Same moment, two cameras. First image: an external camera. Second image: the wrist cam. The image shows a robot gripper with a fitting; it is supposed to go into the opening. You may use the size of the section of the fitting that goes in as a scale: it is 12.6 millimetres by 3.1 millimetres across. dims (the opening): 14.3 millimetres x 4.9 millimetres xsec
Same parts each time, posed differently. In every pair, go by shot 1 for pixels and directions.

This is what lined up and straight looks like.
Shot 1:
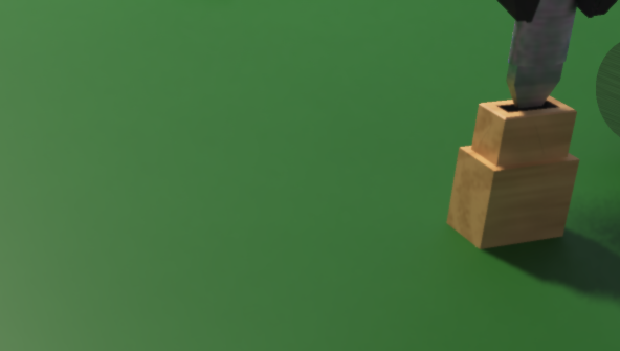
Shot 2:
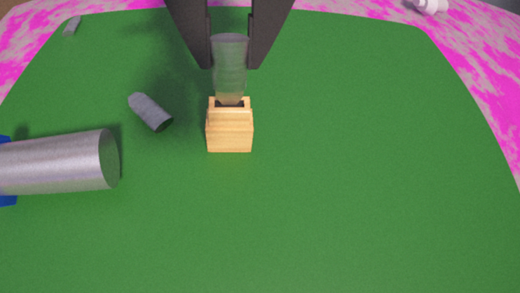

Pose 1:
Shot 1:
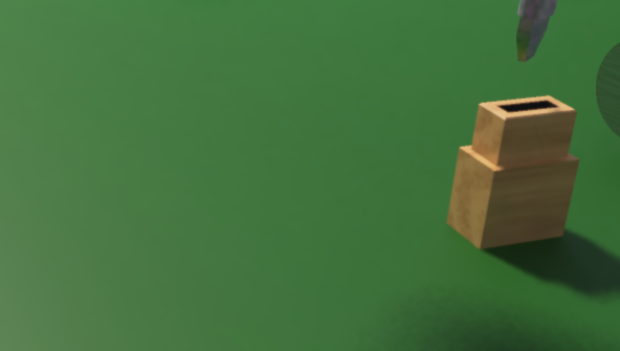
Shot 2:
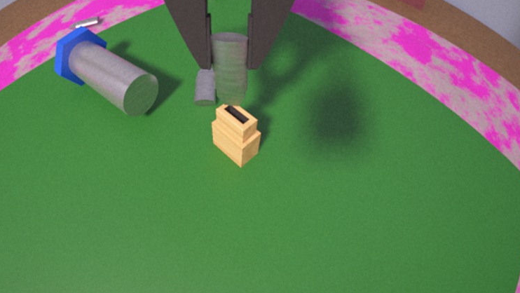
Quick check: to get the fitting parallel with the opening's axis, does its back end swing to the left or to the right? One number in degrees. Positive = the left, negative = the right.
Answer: 2
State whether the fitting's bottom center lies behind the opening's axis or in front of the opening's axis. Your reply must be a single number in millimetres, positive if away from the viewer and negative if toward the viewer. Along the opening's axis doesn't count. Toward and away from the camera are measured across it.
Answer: 3
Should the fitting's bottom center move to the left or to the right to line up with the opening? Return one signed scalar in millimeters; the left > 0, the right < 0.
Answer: -2
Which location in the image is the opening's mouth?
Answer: (528, 106)
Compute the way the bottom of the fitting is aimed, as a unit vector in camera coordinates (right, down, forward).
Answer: [-0.08, 0.89, 0.45]

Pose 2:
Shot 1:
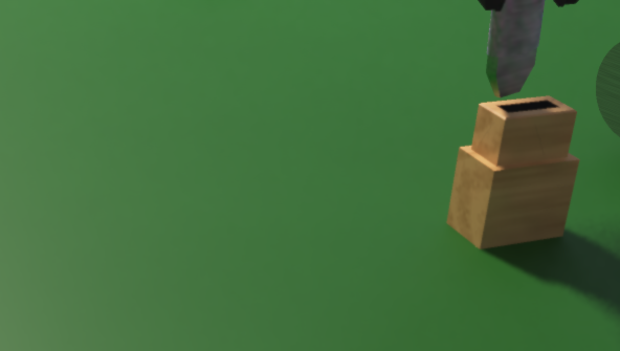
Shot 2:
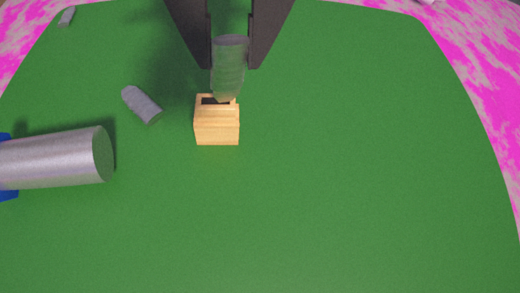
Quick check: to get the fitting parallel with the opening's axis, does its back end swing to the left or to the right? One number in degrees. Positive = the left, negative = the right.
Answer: -3
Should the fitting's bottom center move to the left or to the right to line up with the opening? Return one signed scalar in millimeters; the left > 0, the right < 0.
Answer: -5
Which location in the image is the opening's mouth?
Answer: (528, 106)
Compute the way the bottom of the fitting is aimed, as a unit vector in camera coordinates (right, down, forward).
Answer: [0.02, 0.87, 0.49]

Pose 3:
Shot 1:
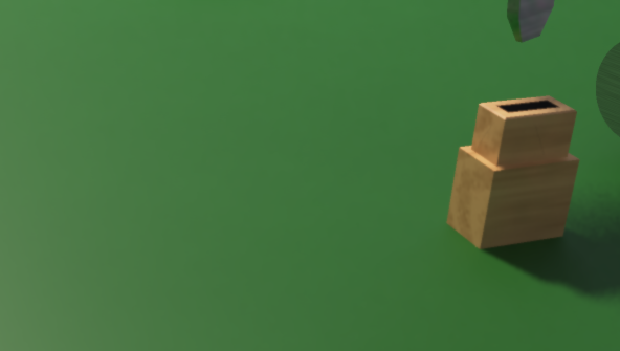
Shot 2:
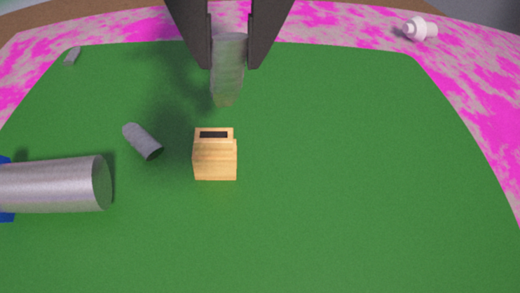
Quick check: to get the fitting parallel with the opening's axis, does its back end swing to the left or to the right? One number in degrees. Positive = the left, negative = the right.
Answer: -5
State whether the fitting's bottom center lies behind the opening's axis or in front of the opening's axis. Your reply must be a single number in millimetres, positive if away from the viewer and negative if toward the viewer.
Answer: -6
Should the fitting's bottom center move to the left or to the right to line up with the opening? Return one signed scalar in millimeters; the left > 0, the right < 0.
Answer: -3
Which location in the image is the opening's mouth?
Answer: (528, 106)
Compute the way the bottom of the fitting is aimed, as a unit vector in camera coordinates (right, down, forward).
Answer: [0.05, 0.89, 0.46]

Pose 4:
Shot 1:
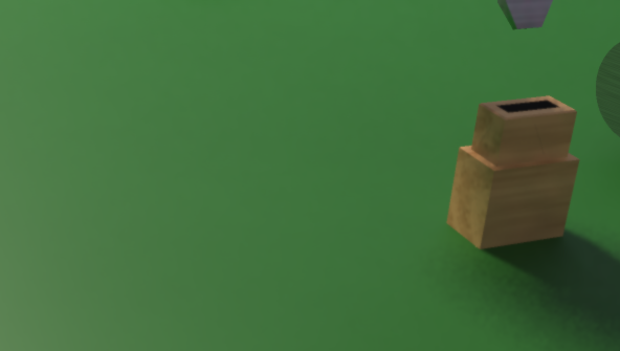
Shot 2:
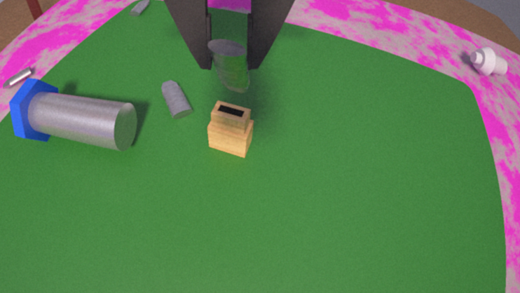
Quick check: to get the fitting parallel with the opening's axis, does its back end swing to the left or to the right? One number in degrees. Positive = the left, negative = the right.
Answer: -13
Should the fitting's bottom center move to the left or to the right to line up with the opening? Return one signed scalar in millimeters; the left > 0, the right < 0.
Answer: -3
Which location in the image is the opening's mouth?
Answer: (528, 106)
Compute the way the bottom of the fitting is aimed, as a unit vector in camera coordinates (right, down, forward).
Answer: [0.09, 0.99, 0.14]

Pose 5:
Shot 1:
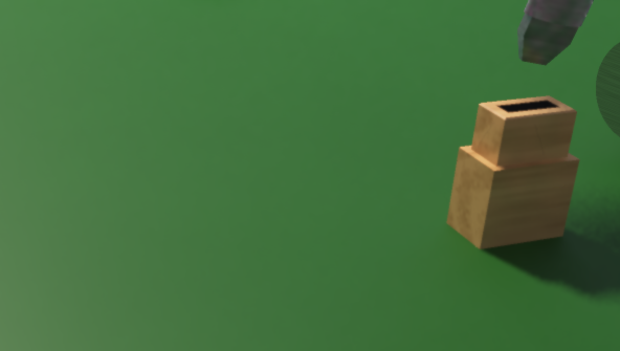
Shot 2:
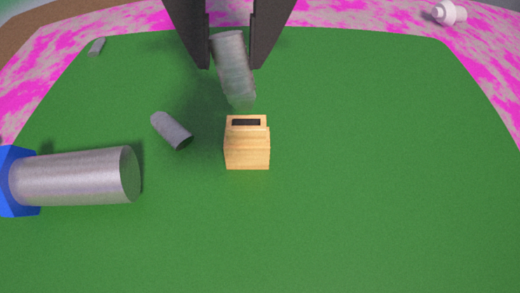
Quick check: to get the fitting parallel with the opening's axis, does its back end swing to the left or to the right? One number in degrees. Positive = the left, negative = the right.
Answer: 14
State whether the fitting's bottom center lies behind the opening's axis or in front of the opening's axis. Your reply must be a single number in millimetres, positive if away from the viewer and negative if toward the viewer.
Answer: 1
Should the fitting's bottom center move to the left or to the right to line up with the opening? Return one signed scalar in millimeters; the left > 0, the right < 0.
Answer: -1
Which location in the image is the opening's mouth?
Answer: (528, 106)
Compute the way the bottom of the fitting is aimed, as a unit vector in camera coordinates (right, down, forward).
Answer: [-0.27, 0.81, 0.52]
